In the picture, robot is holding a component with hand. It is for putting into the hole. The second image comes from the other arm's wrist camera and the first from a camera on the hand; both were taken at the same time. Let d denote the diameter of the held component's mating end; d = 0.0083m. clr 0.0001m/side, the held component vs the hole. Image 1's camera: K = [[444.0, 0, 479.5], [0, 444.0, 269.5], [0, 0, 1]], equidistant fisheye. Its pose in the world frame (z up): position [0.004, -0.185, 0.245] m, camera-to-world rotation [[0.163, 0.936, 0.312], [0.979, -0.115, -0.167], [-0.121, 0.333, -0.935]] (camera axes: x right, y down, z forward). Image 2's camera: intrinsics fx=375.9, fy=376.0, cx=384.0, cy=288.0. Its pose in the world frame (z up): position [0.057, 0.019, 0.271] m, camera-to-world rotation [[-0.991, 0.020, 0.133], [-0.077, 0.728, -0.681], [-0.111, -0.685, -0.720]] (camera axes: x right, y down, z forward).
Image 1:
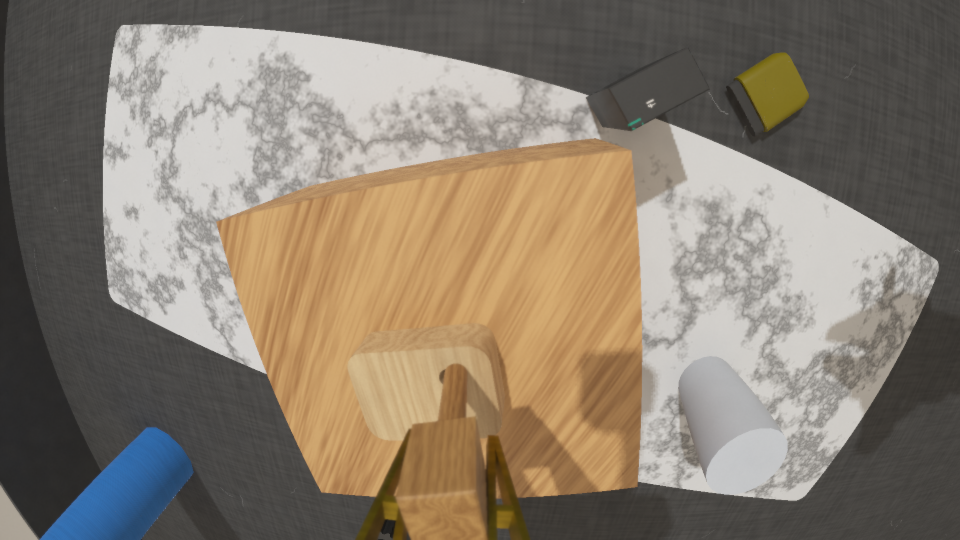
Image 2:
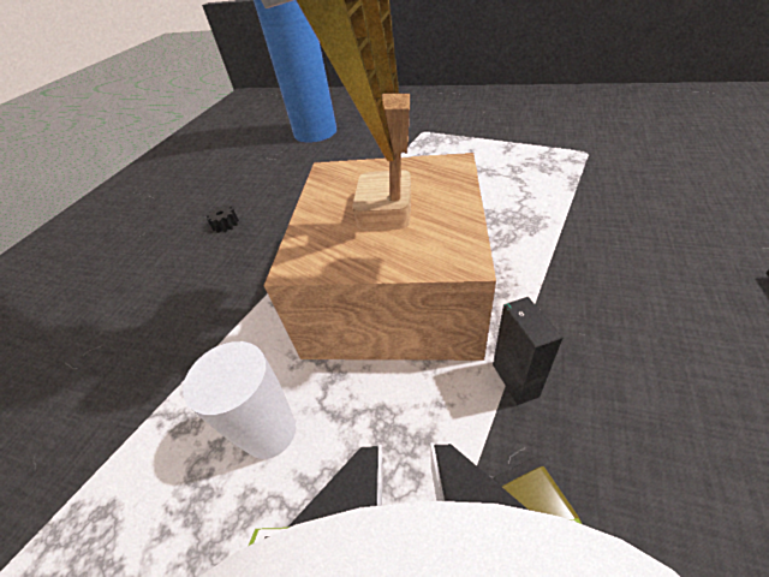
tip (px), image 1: (456, 373)
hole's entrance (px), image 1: (450, 378)
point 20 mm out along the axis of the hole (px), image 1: (439, 411)
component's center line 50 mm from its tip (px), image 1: (448, 456)
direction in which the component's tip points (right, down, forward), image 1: [-0.01, -0.22, 0.98]
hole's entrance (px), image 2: (392, 197)
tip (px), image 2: (395, 197)
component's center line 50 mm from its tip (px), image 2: (395, 138)
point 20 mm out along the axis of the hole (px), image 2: (389, 173)
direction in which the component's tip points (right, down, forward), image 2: [0.02, 0.57, 0.82]
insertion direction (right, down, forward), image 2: [0.11, 0.68, 0.72]
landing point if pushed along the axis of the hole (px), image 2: (395, 199)
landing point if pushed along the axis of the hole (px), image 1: (456, 371)
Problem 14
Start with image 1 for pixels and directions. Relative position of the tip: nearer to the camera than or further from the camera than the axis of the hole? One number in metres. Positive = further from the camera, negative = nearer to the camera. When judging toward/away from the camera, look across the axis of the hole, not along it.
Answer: -0.0037
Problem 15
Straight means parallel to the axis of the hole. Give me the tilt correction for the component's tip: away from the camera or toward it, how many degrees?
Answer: Toward the camera, 9°
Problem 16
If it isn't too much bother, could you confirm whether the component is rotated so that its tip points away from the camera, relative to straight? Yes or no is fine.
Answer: Yes
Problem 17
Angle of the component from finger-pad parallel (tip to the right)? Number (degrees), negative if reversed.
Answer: 0
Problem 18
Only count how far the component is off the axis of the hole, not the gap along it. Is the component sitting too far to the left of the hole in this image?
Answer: No
